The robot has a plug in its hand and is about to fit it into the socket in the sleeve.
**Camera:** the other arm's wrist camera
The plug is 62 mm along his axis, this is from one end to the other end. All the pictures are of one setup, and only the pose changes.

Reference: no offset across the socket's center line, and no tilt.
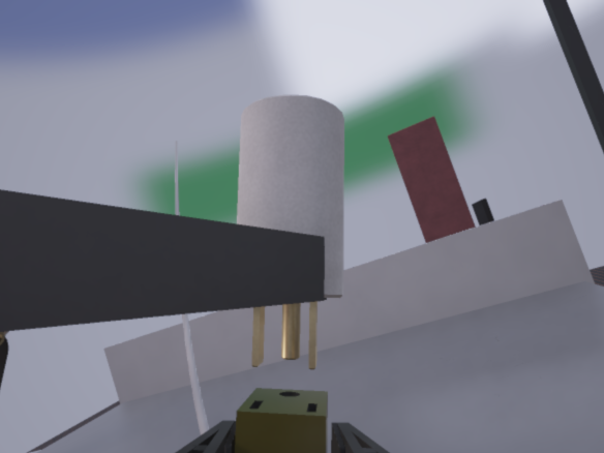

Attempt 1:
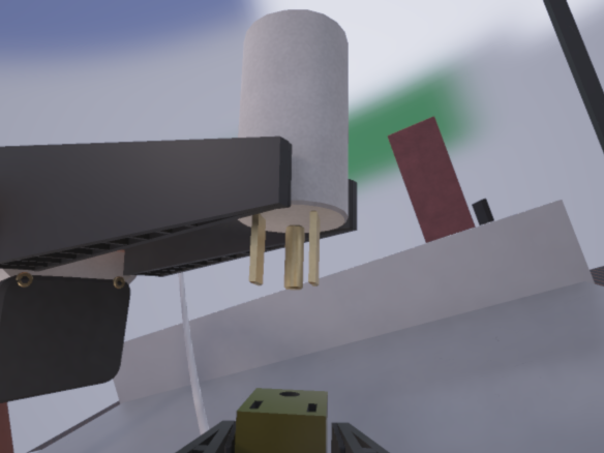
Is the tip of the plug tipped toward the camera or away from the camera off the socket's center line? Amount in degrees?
4° toward
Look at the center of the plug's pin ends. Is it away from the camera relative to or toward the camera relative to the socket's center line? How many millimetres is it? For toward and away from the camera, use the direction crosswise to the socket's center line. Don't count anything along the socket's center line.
7.4 mm toward
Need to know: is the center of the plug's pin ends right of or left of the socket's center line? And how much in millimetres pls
0.1 mm left
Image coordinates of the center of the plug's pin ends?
(288, 287)
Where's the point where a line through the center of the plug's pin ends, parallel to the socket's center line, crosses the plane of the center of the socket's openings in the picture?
(286, 409)

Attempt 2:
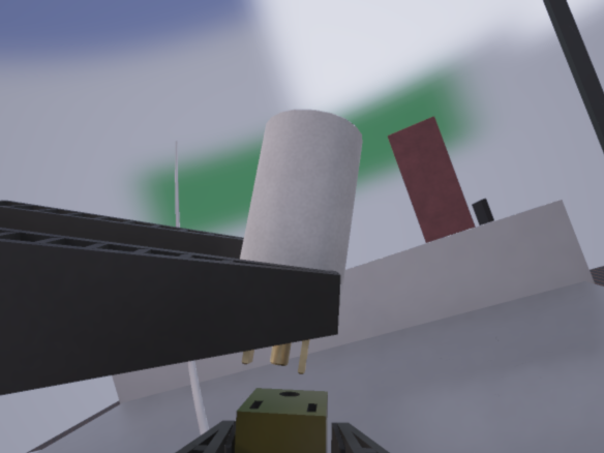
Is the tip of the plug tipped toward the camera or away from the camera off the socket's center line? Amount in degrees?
5° toward
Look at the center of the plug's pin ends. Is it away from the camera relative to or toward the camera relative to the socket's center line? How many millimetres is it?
0.2 mm away
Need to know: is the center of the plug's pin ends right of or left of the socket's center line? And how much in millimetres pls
2.8 mm left
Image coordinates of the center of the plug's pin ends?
(276, 366)
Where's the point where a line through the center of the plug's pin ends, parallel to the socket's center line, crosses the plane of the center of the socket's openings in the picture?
(275, 399)
